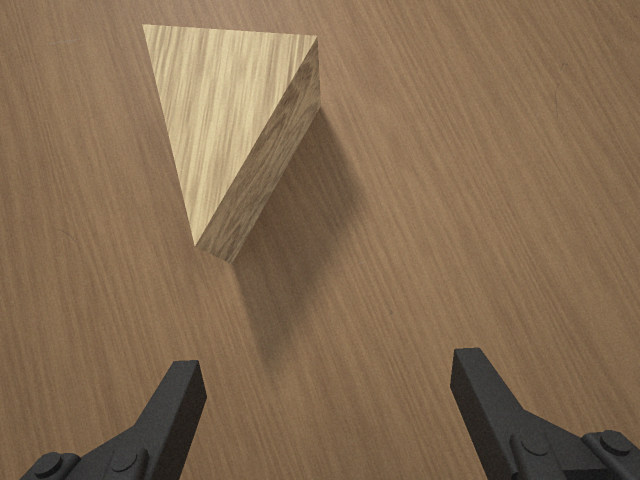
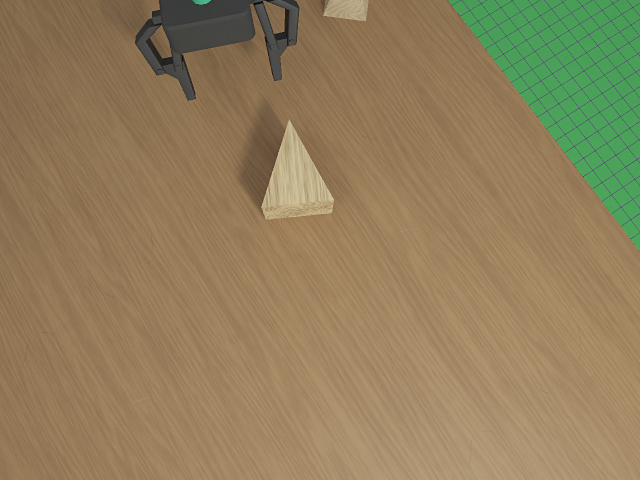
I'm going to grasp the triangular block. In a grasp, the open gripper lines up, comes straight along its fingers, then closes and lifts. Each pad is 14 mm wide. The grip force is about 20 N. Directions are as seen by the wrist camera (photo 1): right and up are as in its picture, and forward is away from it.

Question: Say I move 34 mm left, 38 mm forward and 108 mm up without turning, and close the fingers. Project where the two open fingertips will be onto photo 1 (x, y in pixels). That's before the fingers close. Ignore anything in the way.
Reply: (140, 53) and (323, 42)

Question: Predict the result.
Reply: It's held firmly, and lifts cleanly.

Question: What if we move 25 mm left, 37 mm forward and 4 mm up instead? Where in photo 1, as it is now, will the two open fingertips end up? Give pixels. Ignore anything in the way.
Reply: (164, 334) and (348, 325)

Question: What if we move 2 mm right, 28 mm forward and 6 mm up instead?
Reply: (234, 333) and (430, 325)

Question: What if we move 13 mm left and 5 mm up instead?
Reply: (156, 361) and (404, 350)

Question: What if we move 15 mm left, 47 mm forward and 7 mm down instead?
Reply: (201, 355) and (372, 347)

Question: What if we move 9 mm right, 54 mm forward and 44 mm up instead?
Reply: (264, 226) and (430, 218)

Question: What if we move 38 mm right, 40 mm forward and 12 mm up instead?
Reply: (336, 310) and (517, 302)

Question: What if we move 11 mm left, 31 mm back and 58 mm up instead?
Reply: (100, 141) and (450, 121)
